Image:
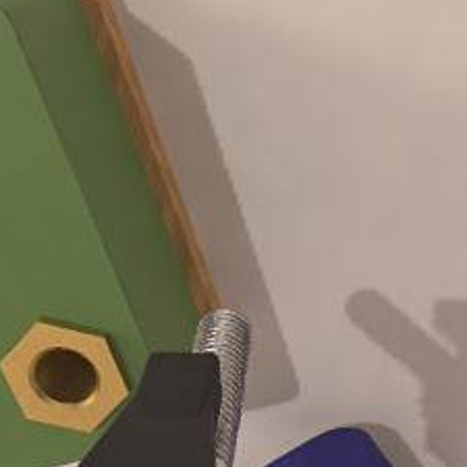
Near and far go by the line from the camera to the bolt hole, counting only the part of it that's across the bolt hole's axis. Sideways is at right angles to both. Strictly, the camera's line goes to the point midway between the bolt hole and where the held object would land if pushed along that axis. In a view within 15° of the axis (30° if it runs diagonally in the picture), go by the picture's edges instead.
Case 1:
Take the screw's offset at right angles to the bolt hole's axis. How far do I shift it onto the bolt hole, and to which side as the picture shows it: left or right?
23.0 mm to the left
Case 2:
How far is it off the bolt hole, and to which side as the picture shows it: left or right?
23.0 mm to the right
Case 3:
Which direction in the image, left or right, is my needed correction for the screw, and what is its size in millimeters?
Left, 23.0 mm
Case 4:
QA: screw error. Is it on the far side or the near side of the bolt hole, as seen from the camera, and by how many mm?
Near side, 25.2 mm
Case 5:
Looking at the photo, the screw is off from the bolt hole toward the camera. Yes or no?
Yes
